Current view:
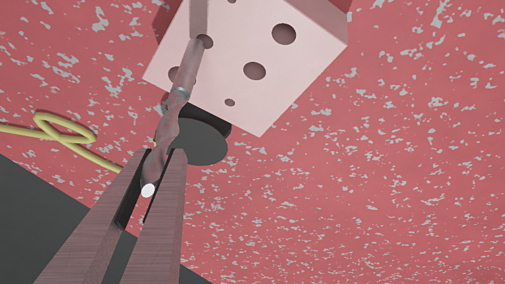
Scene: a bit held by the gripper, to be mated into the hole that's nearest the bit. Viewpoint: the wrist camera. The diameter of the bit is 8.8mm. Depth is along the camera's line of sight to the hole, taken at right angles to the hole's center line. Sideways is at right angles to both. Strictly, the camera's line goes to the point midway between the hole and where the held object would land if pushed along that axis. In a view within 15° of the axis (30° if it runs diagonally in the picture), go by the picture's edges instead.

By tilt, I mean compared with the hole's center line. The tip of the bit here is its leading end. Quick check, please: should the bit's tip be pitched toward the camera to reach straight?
Yes
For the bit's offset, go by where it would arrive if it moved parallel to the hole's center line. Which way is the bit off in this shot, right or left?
It's off to the left.
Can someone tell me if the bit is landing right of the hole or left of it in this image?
It's landing left of it.
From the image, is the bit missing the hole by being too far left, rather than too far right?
Yes
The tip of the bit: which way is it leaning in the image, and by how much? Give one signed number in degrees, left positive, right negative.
3°
